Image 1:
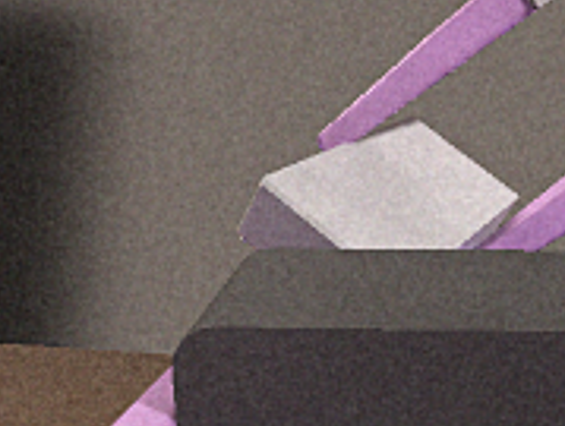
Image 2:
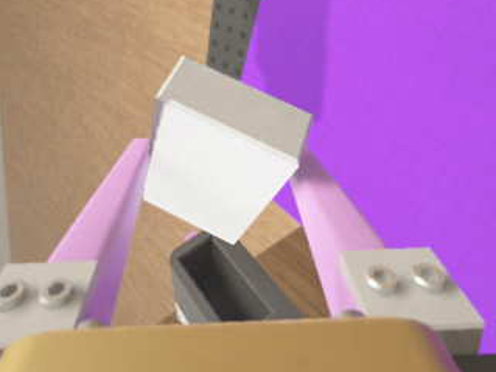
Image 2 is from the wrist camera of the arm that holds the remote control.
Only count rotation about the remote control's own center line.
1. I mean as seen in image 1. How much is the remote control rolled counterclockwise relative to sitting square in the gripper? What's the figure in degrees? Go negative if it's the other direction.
25

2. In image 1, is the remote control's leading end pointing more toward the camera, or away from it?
Toward

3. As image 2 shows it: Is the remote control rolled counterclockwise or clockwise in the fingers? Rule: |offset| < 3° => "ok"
Clockwise

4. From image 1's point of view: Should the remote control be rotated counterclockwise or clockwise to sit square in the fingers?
Clockwise
